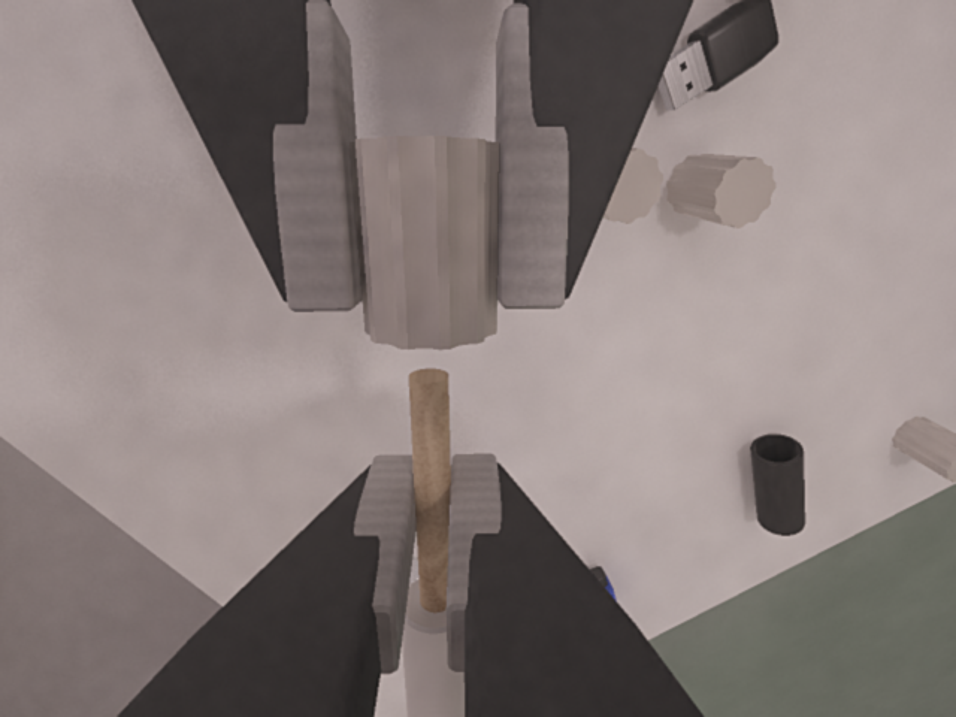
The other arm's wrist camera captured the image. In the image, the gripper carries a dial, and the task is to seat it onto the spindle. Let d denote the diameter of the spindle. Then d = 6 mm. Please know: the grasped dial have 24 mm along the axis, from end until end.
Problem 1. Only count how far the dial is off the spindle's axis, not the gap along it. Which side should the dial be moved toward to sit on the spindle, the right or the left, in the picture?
left
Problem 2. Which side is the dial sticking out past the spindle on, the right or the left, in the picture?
right
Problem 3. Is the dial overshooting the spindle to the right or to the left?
right
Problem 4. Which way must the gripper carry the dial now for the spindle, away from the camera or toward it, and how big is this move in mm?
Away from the camera, 3.0 mm.
